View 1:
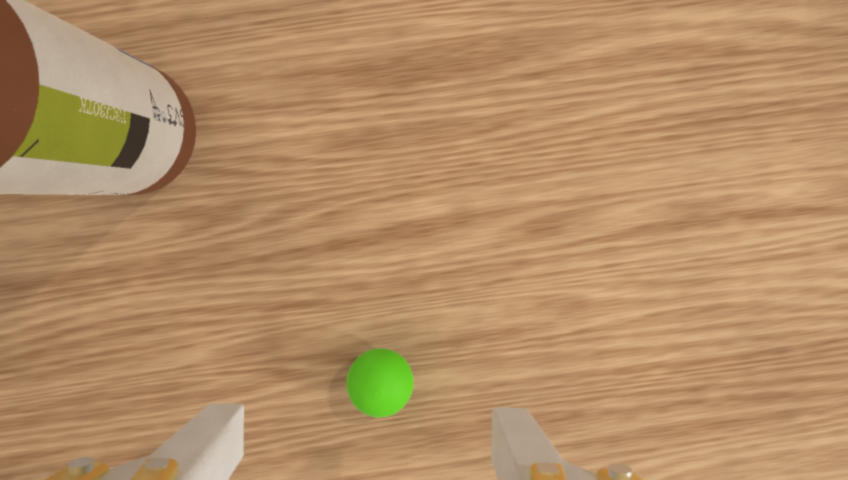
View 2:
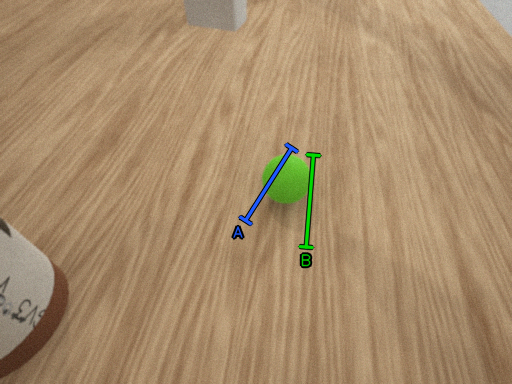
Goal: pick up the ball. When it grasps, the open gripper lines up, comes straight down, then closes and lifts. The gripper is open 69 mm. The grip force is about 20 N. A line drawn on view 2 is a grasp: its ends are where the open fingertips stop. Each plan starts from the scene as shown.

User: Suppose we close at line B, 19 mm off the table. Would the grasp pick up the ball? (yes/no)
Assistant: no

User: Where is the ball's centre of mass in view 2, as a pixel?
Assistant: (286, 179)

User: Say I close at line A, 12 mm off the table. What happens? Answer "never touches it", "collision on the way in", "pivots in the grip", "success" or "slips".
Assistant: success
